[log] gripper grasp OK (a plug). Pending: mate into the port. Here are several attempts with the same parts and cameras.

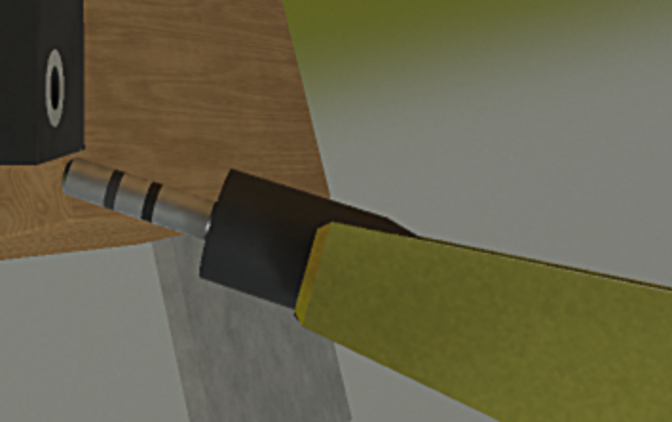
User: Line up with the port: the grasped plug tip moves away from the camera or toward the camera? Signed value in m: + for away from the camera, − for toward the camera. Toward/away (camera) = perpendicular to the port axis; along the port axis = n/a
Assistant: 0.0042
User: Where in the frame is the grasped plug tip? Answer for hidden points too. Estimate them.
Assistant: [65, 173]

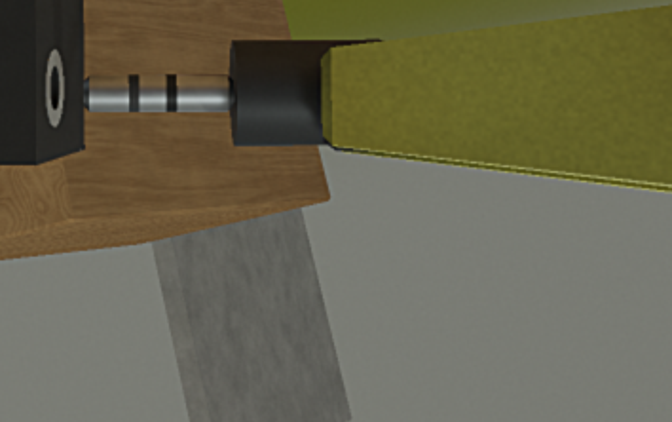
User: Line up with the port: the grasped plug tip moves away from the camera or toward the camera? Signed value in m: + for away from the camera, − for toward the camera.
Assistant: -0.0027
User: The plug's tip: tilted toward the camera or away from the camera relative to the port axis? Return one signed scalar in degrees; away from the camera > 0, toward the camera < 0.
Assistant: -11
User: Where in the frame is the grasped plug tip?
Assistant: [84, 93]

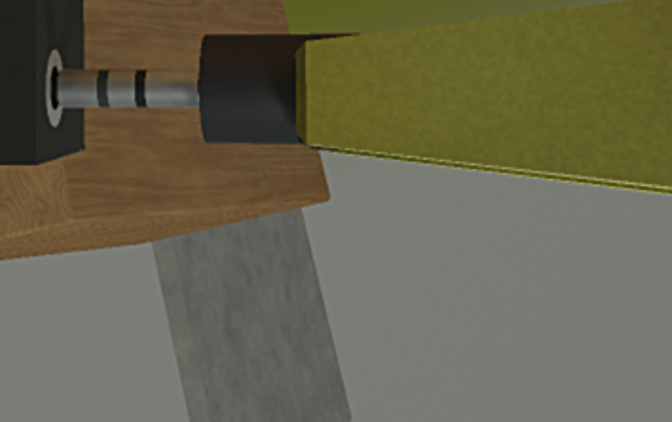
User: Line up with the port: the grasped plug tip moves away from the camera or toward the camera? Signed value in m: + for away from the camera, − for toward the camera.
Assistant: 0.0000
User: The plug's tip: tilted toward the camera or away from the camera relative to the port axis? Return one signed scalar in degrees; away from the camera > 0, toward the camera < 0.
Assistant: 0
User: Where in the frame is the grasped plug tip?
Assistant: [56, 88]

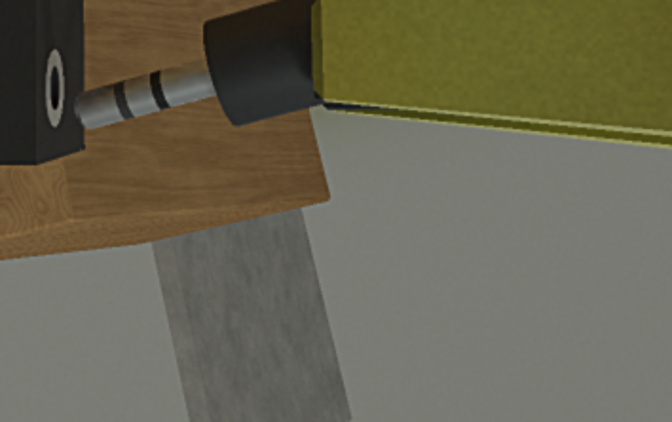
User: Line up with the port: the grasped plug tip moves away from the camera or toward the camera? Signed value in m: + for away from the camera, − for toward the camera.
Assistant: 0.0001
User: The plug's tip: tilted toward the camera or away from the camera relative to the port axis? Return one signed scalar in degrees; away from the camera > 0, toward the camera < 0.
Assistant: 6
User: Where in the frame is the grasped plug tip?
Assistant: [79, 112]

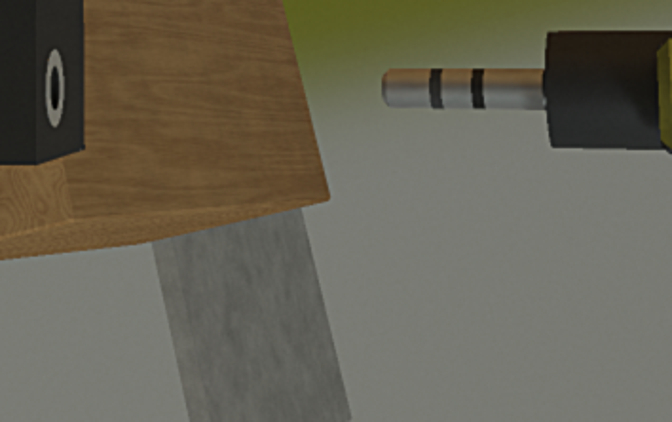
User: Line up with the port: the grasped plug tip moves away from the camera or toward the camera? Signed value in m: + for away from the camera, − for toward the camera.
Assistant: -0.0002
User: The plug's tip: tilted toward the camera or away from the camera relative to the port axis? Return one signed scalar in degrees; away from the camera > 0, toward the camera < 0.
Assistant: 10
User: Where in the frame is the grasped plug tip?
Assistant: [384, 88]
